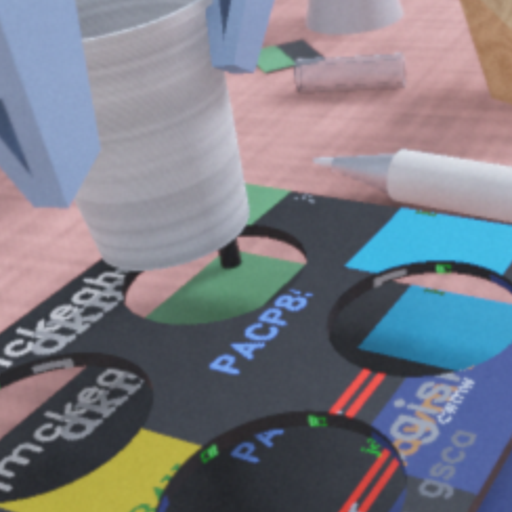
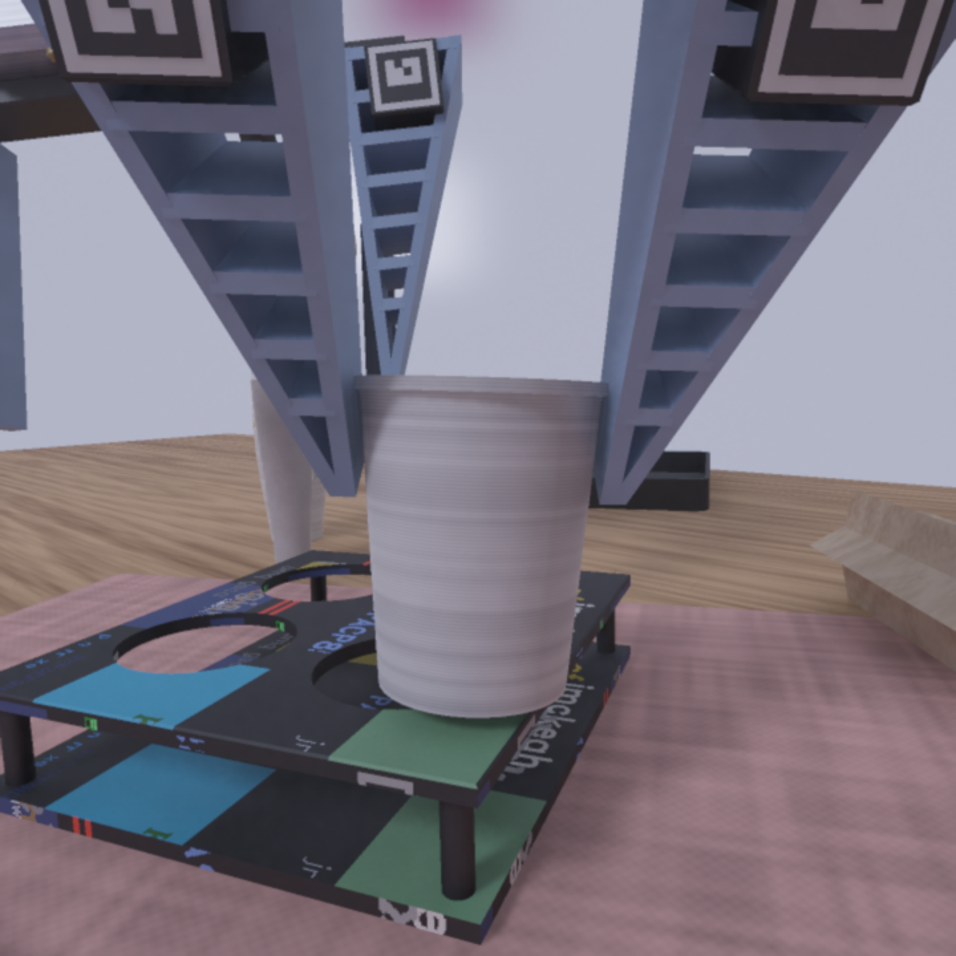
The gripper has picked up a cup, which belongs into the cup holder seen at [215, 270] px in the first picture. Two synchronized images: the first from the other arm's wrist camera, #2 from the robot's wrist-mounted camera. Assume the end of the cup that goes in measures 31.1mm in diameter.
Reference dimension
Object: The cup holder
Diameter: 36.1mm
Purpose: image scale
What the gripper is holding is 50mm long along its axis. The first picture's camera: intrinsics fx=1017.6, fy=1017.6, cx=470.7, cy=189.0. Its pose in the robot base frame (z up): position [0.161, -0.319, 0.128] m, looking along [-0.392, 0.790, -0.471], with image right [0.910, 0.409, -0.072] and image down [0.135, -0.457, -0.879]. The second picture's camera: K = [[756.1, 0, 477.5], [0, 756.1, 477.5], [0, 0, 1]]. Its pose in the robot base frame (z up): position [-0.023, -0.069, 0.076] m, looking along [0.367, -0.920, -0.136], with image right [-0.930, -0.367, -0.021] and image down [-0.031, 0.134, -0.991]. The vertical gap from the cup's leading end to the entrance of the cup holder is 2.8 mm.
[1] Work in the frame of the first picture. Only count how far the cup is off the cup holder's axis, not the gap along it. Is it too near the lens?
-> No
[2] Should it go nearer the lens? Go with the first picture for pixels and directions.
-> Yes
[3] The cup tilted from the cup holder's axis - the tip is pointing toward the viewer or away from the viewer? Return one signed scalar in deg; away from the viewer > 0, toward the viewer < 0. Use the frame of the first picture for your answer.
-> 0.8
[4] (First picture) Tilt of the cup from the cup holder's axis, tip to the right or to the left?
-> right
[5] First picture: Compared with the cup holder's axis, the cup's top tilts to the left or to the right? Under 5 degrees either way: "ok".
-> ok
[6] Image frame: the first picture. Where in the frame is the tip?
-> (174, 227)
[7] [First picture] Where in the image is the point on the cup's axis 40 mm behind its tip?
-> (118, 49)
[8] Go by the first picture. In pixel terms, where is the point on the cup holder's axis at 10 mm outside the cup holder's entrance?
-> (205, 226)
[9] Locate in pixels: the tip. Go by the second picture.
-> (472, 678)
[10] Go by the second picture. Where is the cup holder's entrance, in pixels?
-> (410, 667)
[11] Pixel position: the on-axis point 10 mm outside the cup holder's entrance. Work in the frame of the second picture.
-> (408, 614)
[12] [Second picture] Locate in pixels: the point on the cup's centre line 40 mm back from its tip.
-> (479, 440)
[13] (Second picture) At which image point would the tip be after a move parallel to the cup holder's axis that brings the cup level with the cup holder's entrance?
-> (472, 694)
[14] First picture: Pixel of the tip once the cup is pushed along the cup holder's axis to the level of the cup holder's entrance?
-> (177, 239)
